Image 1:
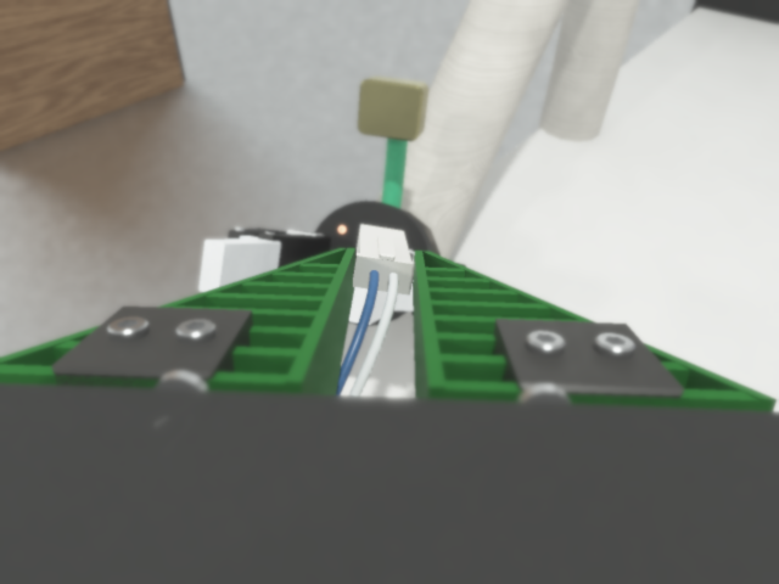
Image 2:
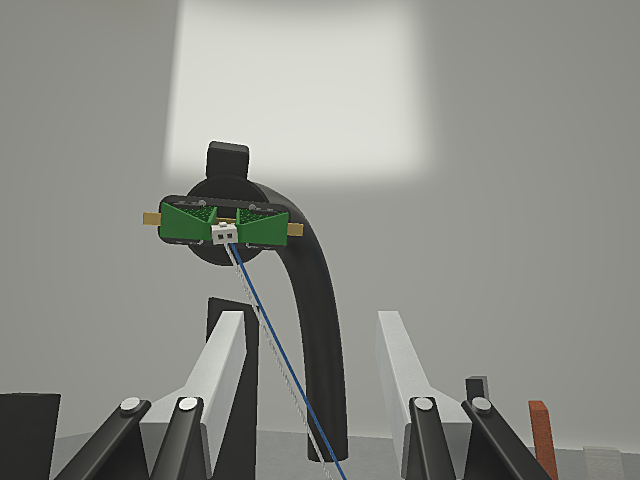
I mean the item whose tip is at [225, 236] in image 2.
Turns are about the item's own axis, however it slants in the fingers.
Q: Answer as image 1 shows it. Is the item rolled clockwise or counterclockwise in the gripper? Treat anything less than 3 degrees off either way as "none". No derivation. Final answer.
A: Clockwise
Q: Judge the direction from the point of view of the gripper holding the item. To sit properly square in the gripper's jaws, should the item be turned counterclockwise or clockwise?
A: Counterclockwise
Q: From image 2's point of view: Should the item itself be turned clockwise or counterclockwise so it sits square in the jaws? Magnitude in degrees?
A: Clockwise, 8.5 degrees
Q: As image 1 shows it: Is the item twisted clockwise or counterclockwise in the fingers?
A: Clockwise
